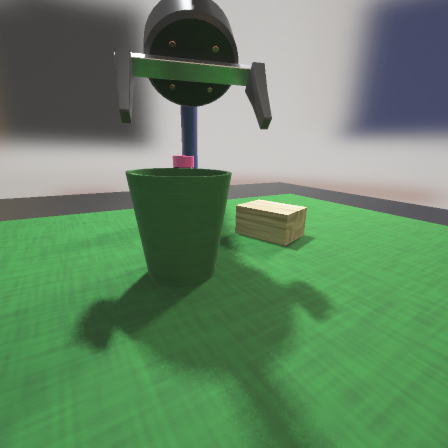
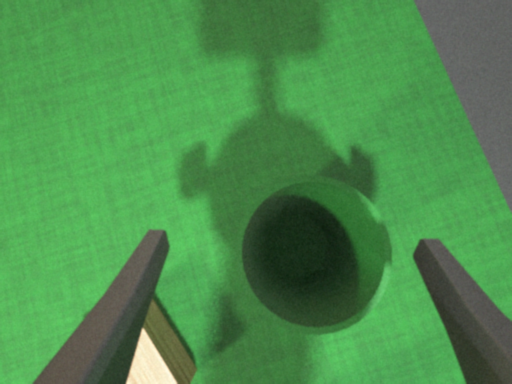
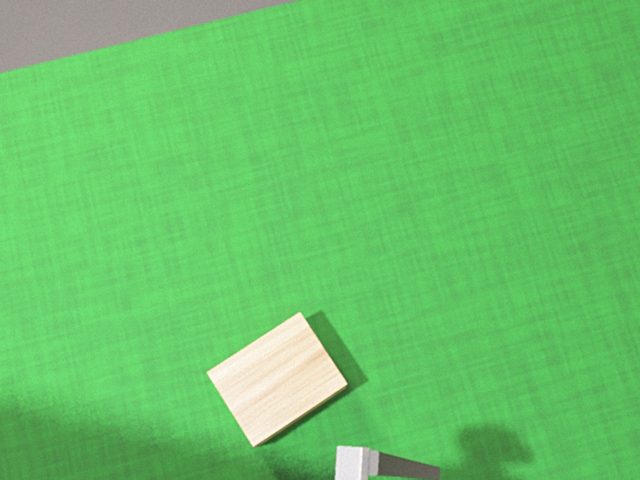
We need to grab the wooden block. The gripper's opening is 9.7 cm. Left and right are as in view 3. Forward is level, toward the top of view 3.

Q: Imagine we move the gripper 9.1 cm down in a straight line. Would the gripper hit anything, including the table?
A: Yes
